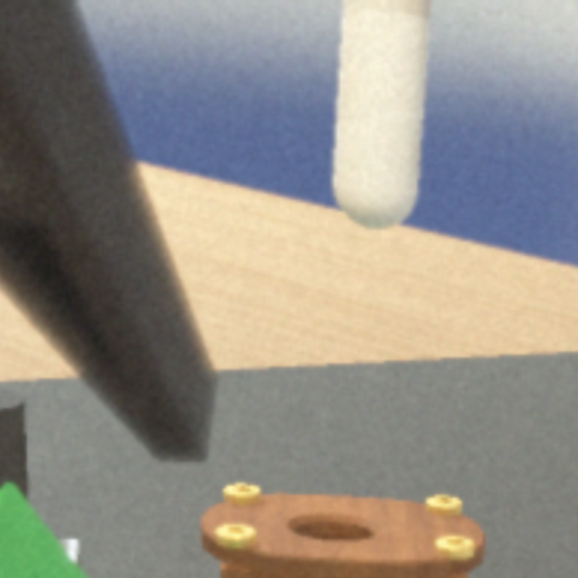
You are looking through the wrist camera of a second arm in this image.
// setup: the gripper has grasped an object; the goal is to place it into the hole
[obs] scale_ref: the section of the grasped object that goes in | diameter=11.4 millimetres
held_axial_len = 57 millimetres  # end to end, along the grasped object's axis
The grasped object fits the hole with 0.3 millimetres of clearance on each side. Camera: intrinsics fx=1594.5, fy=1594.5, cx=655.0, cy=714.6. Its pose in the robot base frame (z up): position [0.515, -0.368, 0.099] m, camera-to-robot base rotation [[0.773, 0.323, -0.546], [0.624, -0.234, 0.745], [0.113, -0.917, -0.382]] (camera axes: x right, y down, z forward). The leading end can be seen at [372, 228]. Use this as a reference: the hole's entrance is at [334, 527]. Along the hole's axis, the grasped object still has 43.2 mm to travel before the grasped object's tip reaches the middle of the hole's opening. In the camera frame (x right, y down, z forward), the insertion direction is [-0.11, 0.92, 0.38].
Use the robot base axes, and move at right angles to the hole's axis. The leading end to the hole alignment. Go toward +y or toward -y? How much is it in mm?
4 mm -y
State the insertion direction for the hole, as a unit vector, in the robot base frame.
[0.00, 0.00, -1.00]
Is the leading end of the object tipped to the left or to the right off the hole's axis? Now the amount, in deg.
1.3° left
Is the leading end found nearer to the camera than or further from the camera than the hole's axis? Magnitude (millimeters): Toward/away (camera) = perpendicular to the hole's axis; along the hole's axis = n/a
2 mm further
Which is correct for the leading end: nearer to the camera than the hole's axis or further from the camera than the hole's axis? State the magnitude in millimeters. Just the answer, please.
2 mm further
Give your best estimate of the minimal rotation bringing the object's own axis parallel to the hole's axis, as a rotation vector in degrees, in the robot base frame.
[1, -1, 0]
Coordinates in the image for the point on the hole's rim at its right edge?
[375, 529]
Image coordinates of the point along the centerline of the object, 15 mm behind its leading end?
[380, 116]
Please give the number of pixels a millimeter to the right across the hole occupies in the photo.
6.8
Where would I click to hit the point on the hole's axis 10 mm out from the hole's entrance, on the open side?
[336, 461]
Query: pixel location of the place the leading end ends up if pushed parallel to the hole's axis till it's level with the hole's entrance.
[360, 524]
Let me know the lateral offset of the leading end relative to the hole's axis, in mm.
5
